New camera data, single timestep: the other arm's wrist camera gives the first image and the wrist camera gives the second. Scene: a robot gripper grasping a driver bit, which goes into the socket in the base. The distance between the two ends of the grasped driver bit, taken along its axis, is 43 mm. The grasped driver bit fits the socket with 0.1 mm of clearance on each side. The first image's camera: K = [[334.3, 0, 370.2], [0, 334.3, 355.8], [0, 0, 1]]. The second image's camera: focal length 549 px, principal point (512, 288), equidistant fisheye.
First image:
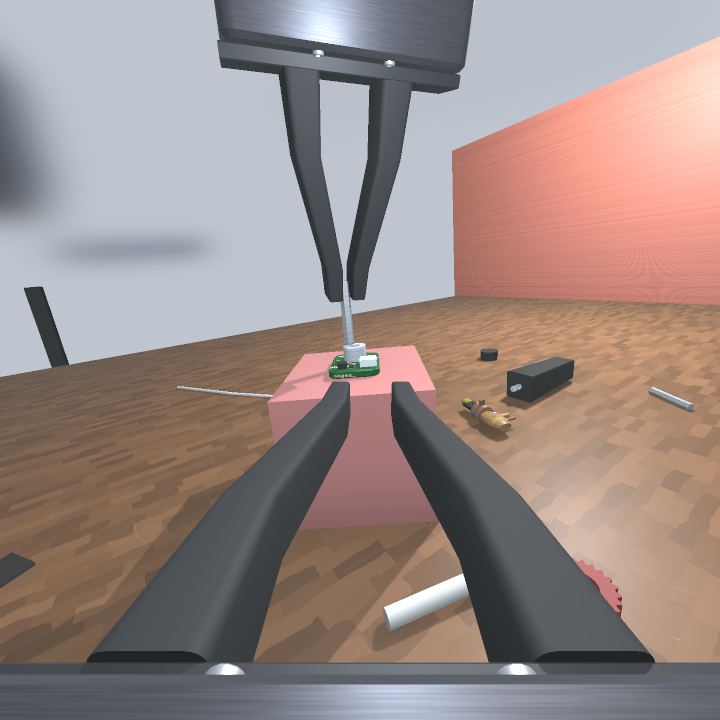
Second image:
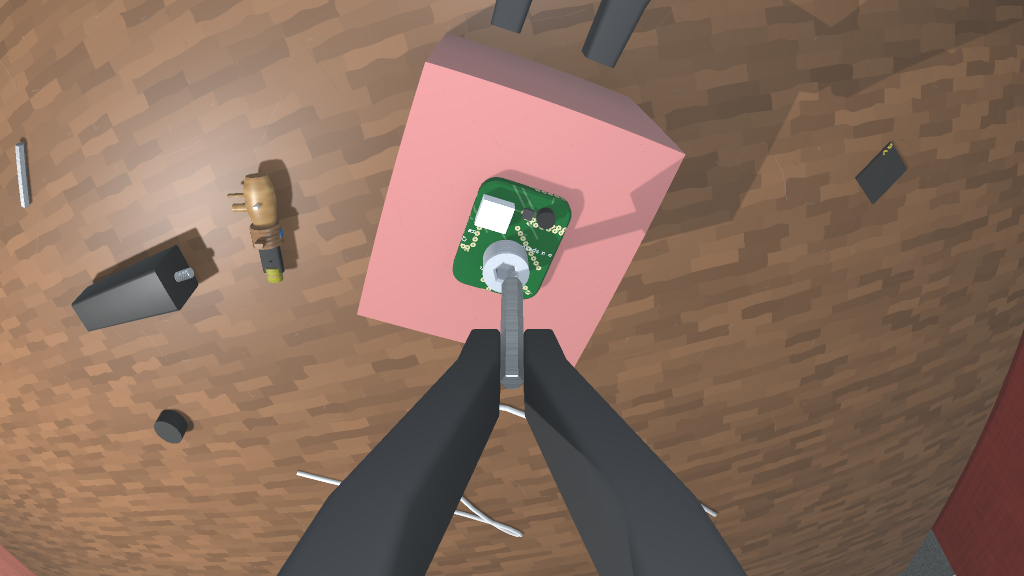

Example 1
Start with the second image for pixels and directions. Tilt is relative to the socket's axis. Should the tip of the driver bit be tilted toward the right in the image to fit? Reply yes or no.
no
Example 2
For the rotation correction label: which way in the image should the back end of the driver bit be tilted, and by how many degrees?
Right, 2.5°
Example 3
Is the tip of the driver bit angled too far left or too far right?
Too far right
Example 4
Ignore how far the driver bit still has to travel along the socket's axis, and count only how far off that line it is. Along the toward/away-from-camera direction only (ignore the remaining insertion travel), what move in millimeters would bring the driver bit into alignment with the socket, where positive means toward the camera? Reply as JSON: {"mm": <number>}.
{"mm": 3.6}
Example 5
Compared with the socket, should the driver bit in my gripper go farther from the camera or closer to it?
It should go closer to the camera.
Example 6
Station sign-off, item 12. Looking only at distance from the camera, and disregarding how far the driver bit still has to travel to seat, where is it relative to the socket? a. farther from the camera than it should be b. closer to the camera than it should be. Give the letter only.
a
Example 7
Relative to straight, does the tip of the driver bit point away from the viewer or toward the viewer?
toward
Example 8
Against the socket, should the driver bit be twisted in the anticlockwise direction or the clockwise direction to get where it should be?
clockwise
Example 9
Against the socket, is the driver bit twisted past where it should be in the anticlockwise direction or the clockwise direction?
anticlockwise
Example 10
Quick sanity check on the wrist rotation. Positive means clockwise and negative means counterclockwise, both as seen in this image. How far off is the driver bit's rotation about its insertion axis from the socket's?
-20.0°
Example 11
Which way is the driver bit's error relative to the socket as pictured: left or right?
Right
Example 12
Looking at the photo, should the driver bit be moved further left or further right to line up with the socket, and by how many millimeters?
Further left, 1.8 mm
